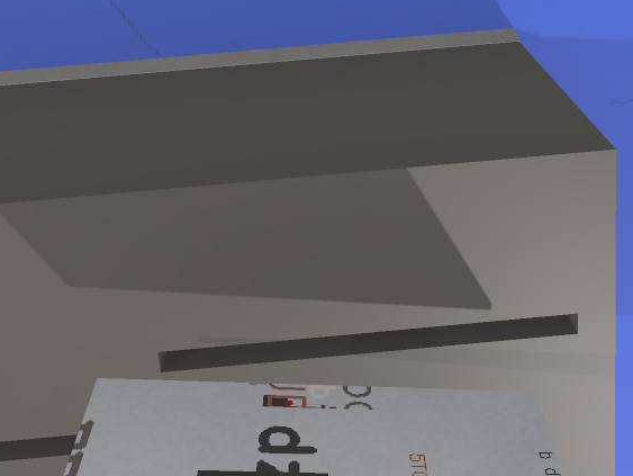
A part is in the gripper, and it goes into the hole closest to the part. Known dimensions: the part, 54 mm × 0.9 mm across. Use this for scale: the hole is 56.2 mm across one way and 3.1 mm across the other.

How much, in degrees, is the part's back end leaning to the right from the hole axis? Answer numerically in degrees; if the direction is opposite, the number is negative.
0.4
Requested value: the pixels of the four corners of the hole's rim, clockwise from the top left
(157, 352), (577, 313), (577, 333), (160, 372)
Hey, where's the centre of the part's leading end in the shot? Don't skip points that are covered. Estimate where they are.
(320, 386)
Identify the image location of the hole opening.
(369, 342)
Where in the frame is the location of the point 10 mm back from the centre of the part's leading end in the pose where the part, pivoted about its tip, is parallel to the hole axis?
(320, 440)
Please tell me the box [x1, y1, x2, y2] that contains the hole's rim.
[157, 313, 577, 372]
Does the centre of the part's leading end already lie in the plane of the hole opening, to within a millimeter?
no
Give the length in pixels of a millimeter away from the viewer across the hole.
6.6
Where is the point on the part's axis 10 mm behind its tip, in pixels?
(320, 444)
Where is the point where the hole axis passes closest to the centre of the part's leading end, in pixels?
(373, 384)
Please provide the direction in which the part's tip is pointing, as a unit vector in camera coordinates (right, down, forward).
[-0.05, -0.34, 0.94]
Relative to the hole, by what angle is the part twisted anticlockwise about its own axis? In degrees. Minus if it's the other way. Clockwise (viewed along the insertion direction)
-8.8
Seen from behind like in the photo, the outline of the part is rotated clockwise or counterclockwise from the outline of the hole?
clockwise
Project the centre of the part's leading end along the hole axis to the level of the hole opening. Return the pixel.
(320, 345)
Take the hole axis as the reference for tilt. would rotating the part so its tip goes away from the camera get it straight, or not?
yes
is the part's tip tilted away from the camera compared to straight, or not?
no
